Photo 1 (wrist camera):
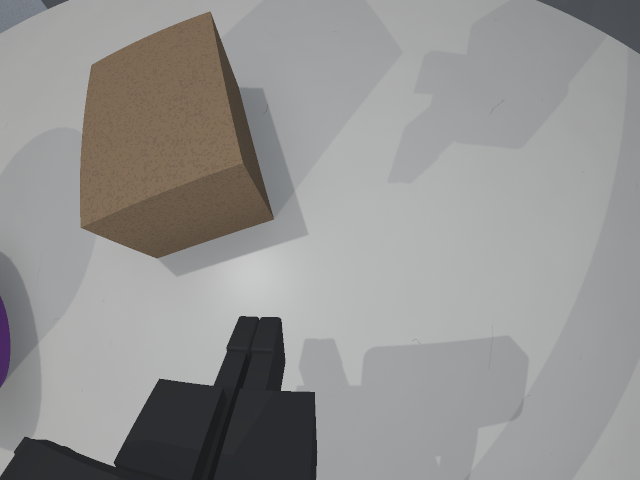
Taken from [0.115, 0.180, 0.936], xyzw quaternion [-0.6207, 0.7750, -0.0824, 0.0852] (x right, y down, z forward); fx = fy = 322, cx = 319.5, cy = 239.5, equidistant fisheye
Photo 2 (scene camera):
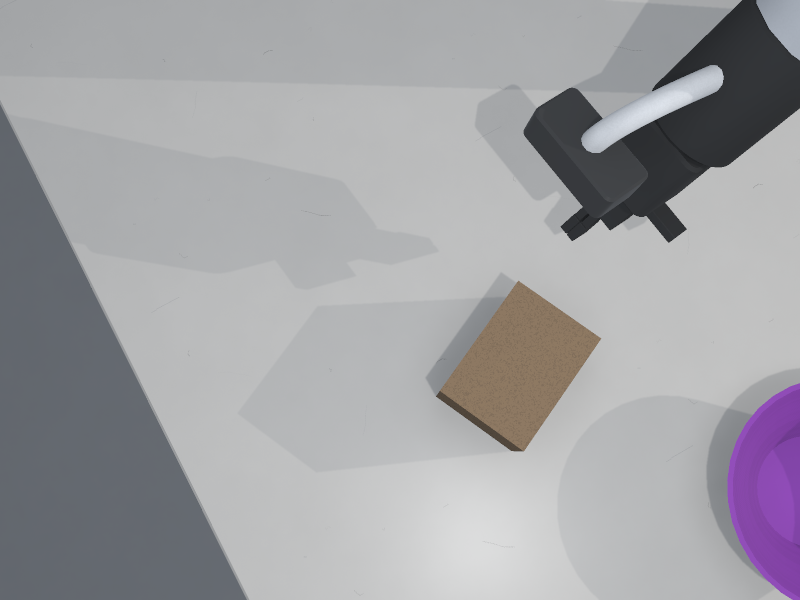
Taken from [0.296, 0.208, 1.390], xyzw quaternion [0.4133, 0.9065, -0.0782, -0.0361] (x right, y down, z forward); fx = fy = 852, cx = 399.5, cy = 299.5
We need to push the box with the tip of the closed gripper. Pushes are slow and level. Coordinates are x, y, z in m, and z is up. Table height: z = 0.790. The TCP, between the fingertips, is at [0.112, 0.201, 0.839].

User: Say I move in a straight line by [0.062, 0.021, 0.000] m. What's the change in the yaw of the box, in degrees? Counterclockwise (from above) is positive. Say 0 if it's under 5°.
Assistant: 0

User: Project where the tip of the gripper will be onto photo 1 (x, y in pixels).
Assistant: [179, 173]

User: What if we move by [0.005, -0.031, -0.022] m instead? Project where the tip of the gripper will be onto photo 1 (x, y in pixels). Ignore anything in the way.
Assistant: [355, 306]

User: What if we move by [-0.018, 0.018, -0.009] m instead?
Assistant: [229, 397]
